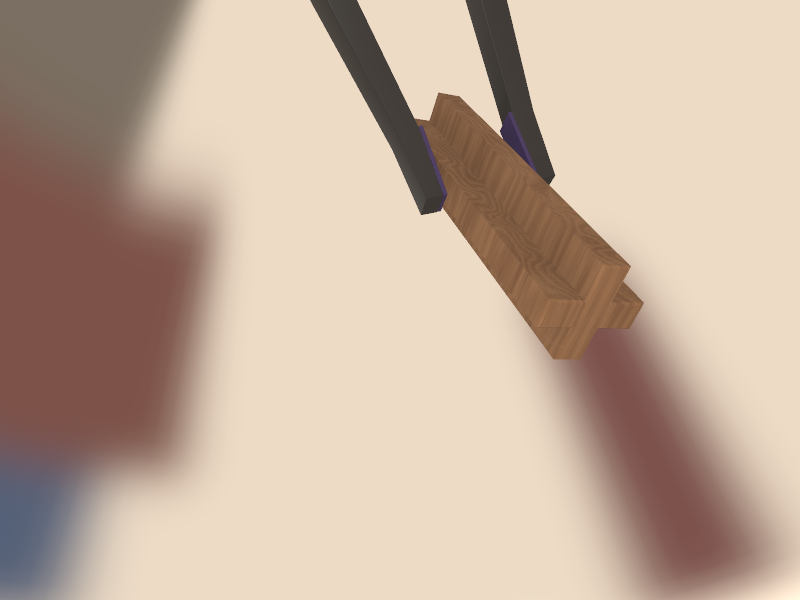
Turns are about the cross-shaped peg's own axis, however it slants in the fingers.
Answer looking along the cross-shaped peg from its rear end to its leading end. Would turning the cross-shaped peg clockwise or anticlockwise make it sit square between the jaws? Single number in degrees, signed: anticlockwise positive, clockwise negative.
-17
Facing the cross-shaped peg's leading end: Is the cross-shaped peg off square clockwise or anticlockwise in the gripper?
clockwise
